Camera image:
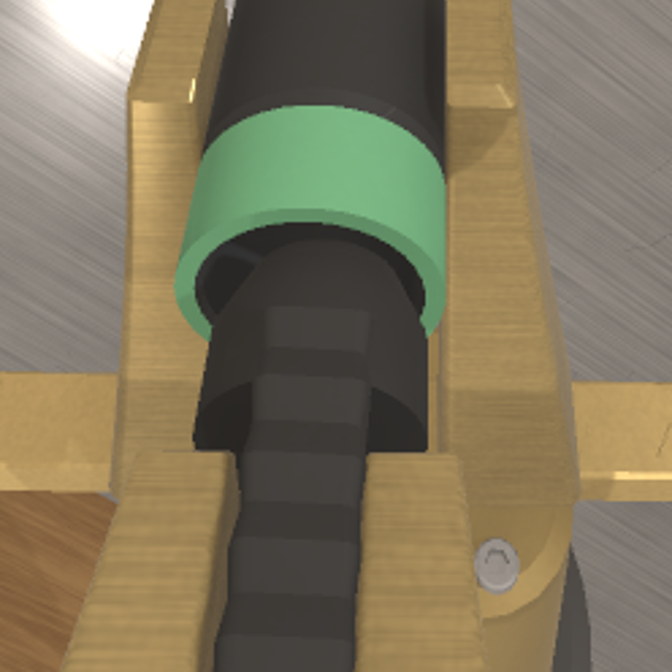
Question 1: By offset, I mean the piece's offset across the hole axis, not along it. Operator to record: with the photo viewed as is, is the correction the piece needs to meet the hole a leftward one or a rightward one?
Leftward
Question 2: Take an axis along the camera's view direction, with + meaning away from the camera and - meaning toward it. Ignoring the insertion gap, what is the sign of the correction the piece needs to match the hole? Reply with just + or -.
+
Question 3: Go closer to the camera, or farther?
Farther.
